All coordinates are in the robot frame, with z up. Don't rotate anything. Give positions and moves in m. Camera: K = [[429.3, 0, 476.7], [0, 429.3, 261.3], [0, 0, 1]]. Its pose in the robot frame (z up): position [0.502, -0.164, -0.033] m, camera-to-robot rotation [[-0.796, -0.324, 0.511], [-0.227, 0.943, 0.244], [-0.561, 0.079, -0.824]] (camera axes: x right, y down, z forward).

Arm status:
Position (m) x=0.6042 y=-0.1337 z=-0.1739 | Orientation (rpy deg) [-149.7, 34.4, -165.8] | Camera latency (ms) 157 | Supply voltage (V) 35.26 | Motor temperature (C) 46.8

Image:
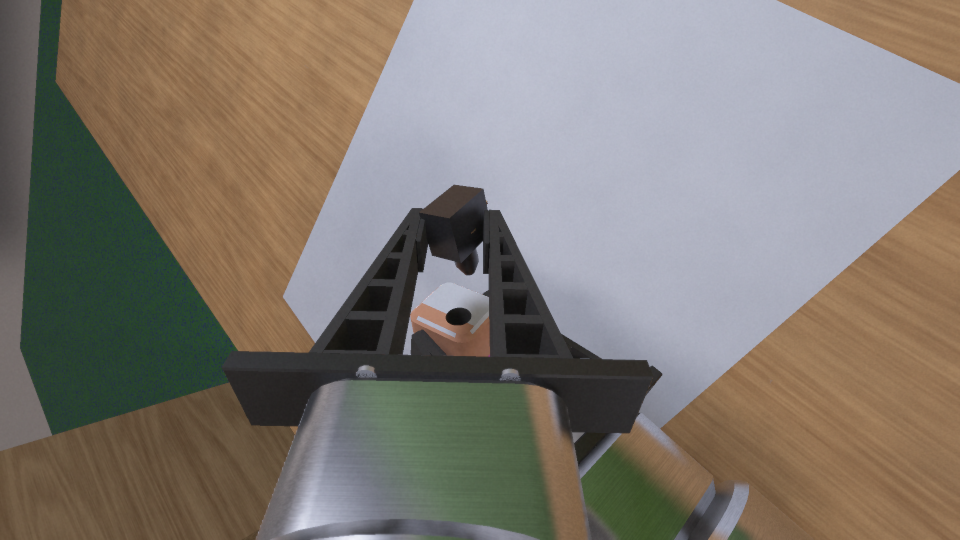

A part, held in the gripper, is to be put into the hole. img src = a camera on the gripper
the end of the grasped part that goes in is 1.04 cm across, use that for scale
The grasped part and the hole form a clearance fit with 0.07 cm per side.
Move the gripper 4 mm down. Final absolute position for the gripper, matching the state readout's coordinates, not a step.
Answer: x=0.6042 y=-0.1337 z=-0.1779
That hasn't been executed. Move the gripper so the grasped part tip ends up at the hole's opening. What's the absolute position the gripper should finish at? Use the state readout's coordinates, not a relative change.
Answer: x=0.6059 y=-0.1113 z=-0.1762
